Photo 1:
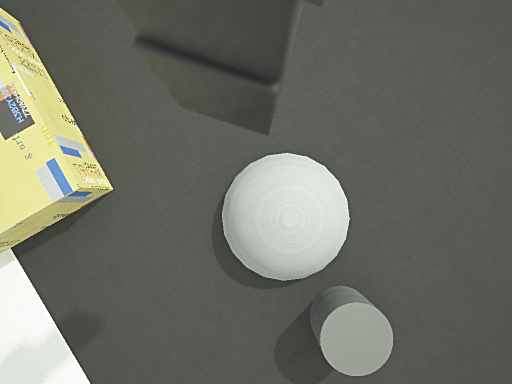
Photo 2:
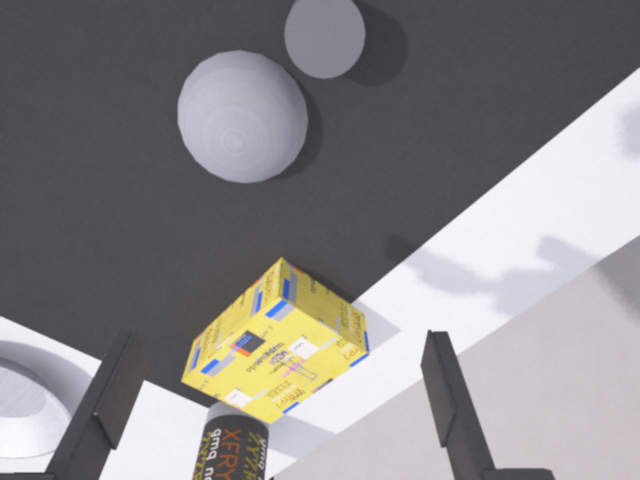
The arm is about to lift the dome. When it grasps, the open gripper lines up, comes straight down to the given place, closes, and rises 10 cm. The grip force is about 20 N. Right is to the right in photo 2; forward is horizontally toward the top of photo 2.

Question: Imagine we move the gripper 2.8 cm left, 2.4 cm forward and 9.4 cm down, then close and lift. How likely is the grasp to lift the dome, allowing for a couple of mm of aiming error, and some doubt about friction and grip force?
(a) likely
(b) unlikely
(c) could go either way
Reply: b

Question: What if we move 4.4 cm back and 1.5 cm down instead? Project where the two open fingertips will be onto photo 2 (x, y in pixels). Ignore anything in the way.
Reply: (182, 392) and (400, 391)
